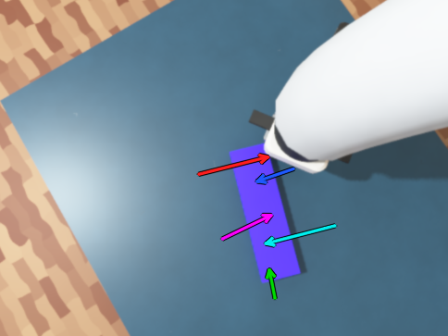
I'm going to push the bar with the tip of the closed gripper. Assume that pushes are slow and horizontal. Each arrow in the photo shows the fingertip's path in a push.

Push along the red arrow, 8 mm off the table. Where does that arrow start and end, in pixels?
From [199, 174] to [267, 157]

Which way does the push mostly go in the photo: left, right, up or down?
right

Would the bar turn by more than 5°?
Yes
